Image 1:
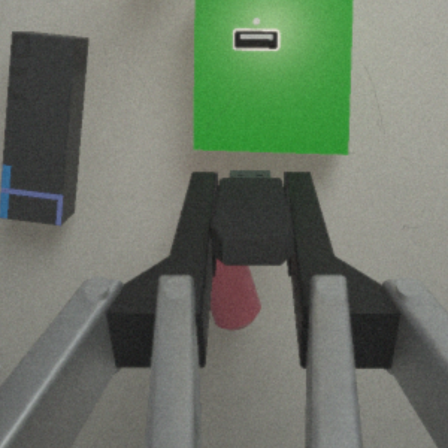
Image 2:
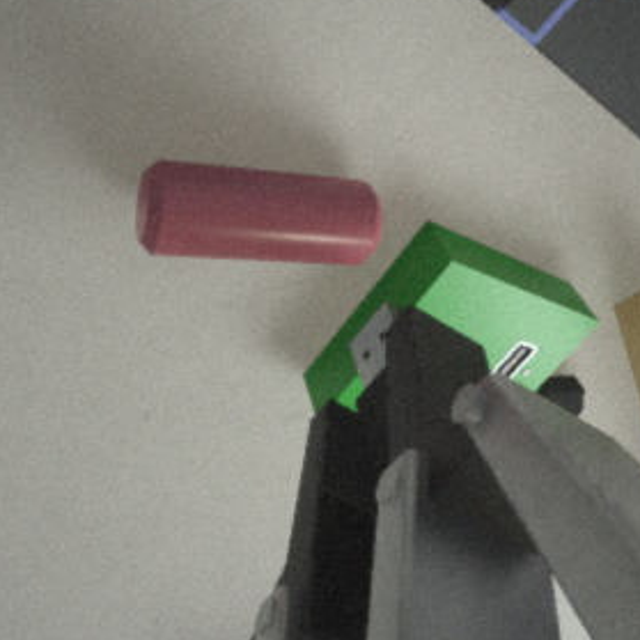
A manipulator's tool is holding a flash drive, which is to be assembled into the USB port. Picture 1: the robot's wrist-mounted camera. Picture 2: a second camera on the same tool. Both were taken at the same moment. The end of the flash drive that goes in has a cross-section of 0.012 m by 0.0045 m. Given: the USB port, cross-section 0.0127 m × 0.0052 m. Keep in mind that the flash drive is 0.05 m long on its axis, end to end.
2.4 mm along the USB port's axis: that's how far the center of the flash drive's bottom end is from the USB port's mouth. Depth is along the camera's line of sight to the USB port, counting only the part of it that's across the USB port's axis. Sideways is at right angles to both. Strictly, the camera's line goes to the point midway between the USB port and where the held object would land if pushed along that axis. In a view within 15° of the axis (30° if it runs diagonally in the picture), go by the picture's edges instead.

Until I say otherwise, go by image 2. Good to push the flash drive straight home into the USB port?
No. Swing the flash drive's back end 2 degrees right, pivoting on its tip. Move the flash drive 20.3 mm right and 35.3 mm away from the camera. Then push it straight in.
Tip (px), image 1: [249, 177]
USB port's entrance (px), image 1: [256, 39]
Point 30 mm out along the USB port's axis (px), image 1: [252, 42]
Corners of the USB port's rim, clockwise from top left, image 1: [234, 30], [278, 31], [277, 49], [234, 48]
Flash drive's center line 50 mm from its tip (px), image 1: [253, 252]
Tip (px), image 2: [375, 325]
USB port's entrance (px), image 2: [509, 366]
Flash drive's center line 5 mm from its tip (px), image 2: [383, 345]
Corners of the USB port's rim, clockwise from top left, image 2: [520, 343], [535, 348], [499, 387], [483, 383]
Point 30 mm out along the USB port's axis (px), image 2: [579, 482]
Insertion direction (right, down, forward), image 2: [-0.31, -0.55, 0.78]
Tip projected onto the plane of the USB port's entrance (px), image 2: [371, 316]
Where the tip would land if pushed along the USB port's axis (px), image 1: [250, 174]
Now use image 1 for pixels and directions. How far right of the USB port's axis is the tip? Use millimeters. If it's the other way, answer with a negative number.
-1.7
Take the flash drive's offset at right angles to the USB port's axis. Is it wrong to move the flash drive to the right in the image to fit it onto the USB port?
No
